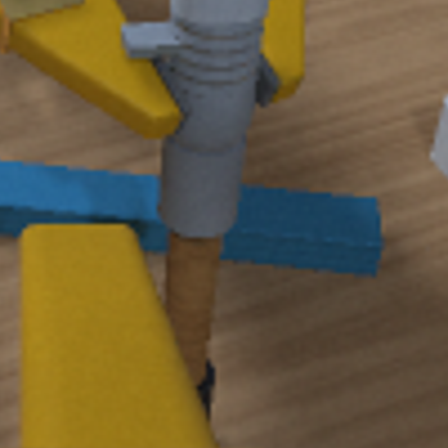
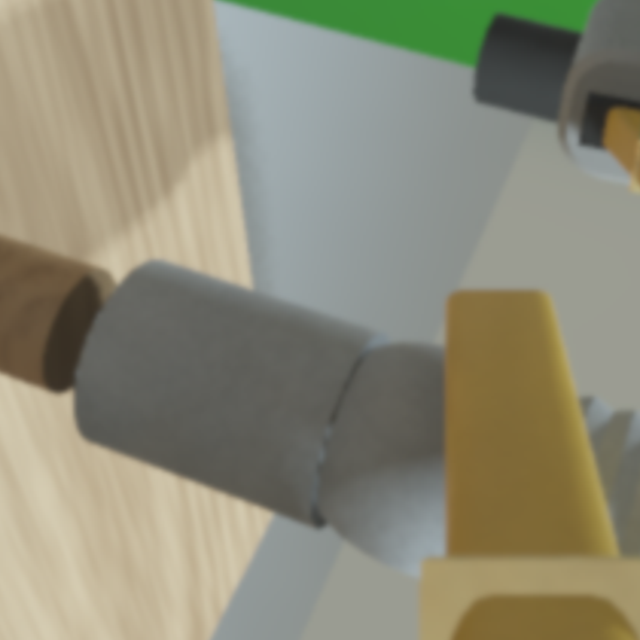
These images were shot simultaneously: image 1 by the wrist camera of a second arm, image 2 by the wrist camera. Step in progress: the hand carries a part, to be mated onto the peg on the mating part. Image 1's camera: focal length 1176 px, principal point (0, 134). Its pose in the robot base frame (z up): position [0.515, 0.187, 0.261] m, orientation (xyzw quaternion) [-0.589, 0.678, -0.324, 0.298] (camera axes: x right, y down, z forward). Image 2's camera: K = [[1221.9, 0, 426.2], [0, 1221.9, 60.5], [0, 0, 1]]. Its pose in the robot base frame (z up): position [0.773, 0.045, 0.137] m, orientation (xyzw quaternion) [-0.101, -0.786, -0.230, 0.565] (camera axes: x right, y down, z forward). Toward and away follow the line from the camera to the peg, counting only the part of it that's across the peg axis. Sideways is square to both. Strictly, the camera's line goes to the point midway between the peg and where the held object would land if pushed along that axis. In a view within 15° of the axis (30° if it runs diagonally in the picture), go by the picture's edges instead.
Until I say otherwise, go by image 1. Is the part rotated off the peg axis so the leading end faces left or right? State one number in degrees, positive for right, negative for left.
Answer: 0
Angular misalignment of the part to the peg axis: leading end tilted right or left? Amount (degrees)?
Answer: 0°
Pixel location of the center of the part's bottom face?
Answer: (196, 212)
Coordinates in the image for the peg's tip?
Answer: (196, 227)
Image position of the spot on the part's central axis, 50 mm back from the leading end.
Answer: (216, 17)
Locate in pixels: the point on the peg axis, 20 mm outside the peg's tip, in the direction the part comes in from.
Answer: (203, 157)
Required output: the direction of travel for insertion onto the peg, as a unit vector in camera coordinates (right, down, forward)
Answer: [0.02, 0.79, 0.61]
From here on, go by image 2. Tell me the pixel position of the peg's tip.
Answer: (81, 331)
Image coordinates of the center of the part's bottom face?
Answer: (125, 348)
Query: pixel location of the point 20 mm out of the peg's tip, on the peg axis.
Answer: (278, 400)
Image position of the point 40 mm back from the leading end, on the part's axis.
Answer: (549, 499)
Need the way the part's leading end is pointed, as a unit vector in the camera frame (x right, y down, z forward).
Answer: [-0.93, -0.25, 0.26]
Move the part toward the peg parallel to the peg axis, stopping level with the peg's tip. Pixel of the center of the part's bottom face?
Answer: (82, 333)
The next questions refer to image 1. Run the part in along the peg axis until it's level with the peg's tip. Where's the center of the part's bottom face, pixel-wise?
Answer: (195, 228)
